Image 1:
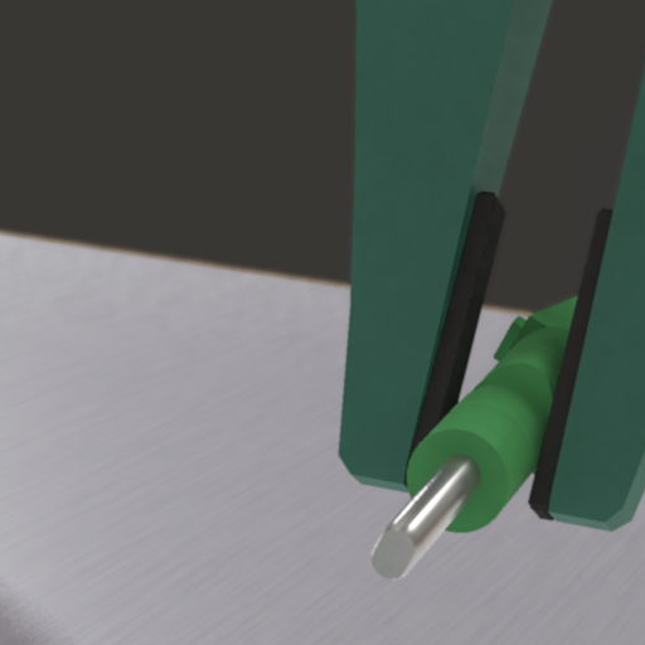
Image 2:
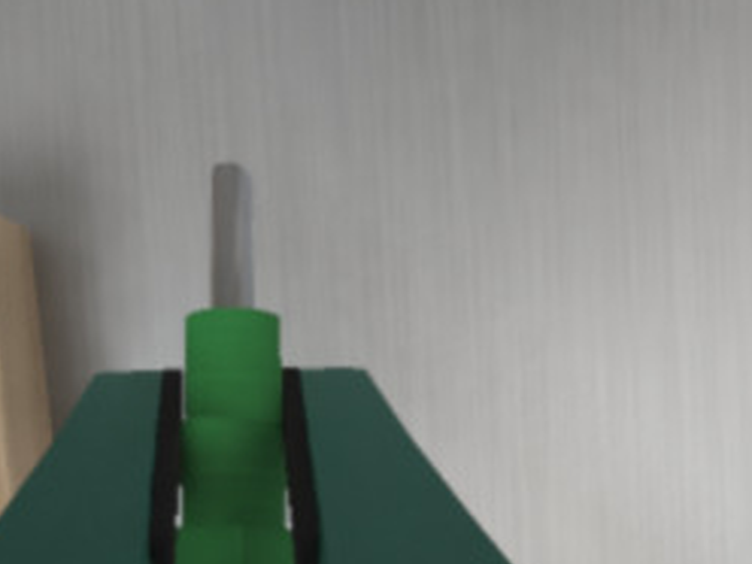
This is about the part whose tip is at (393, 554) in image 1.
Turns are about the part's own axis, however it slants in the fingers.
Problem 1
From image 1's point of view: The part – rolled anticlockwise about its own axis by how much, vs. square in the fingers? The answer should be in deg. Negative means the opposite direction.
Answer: -25
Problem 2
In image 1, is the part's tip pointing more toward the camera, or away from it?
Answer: Toward
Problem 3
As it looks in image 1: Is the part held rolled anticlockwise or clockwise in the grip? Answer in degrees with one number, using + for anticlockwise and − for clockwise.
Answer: -25
